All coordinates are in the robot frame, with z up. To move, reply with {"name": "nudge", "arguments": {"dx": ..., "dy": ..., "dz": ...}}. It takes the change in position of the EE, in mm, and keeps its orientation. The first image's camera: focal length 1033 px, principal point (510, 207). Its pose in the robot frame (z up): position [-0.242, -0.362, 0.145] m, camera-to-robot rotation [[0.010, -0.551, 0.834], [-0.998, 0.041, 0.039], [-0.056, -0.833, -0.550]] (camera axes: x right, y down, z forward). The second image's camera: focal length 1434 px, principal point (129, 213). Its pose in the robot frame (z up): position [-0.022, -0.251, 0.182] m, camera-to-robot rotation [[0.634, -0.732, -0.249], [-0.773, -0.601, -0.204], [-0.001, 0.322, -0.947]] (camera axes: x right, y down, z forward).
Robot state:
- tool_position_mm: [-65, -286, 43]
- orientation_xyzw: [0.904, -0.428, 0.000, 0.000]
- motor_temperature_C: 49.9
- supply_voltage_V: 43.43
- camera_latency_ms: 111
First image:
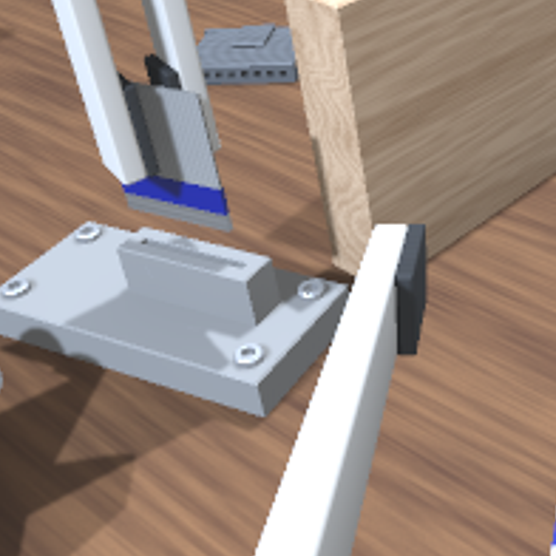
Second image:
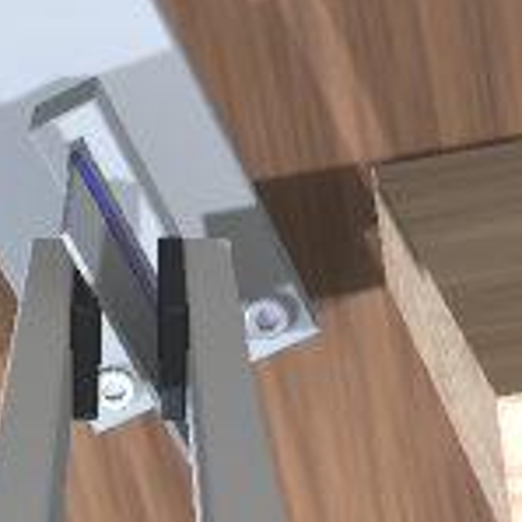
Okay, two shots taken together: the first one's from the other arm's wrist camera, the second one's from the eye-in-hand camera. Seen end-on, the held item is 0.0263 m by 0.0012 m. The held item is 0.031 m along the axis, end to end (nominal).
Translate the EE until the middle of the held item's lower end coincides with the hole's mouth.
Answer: {"name": "nudge", "arguments": {"dx": -2, "dy": -1, "dz": -7}}

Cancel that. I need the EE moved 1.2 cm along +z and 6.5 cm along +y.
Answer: {"name": "nudge", "arguments": {"dx": 0, "dy": 65, "dz": 12}}

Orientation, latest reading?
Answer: [0.904, -0.428, 0.000, 0.000]
